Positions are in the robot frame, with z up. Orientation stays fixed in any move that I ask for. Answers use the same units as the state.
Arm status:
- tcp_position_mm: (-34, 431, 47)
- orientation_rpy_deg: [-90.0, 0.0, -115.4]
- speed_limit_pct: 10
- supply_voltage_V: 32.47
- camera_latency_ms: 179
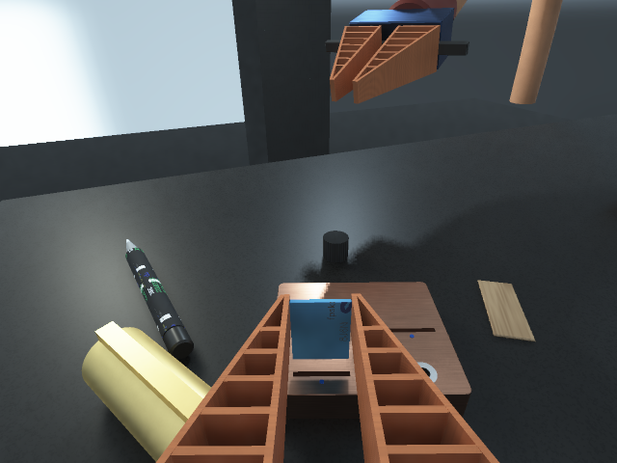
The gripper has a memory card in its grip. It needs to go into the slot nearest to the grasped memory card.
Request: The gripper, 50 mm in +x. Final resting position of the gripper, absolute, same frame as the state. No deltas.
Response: (16, 431, 47)
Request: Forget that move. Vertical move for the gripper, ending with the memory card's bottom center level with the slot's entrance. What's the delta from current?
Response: (0, 0, -5)
